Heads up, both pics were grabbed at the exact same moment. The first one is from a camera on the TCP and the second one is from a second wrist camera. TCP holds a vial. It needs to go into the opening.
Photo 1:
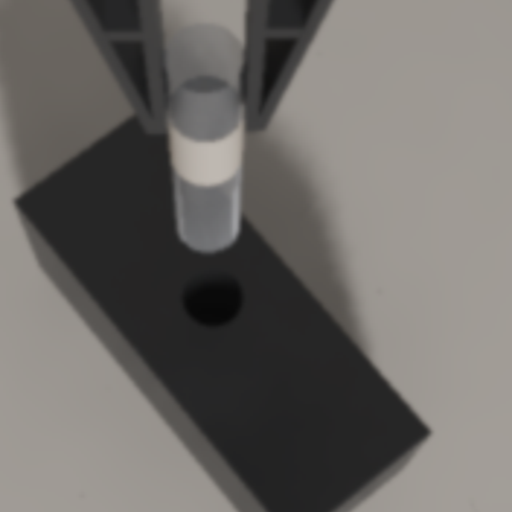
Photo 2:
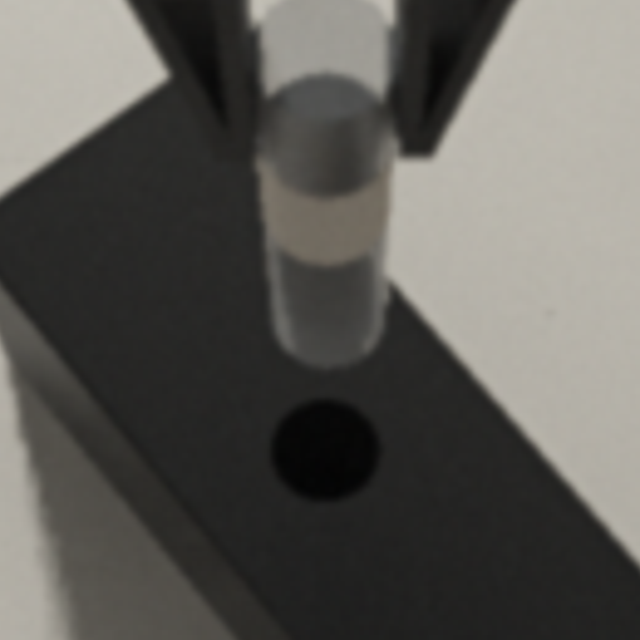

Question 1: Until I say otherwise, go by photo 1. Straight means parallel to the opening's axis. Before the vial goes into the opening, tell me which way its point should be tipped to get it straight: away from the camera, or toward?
Away

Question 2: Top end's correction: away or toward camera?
toward

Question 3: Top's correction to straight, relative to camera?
2° toward the camera.
